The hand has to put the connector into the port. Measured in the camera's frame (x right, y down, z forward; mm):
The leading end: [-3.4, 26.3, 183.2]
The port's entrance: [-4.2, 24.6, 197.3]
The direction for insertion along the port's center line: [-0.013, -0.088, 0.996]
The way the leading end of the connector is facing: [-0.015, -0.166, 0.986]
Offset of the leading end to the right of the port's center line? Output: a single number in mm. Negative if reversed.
1
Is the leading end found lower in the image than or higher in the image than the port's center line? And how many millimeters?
0 mm
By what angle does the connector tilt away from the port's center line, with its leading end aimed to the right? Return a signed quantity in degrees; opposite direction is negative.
0
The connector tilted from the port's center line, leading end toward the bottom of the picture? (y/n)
no
